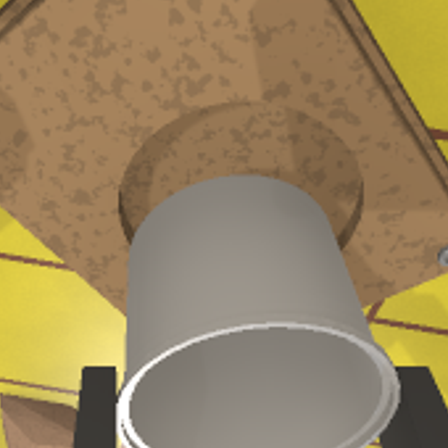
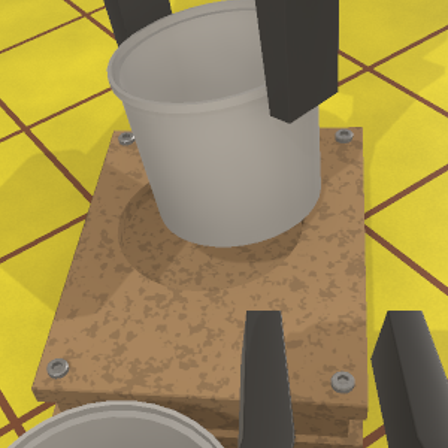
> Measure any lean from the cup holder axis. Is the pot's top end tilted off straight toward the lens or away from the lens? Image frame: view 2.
Away from the lens, 5 degrees.
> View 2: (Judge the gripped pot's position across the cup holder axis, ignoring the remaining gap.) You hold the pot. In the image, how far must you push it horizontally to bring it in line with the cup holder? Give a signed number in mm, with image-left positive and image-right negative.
+9 mm
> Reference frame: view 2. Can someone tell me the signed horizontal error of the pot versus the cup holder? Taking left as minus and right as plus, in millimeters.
+9 mm
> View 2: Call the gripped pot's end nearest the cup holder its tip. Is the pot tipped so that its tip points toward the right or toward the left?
Its tip points toward the right.
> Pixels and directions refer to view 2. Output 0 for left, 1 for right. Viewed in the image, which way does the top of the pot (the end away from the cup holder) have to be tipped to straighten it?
1
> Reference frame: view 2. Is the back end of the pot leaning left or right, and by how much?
Left, 5°
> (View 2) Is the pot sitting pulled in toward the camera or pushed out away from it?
Pushed out away from the camera, 7 mm.
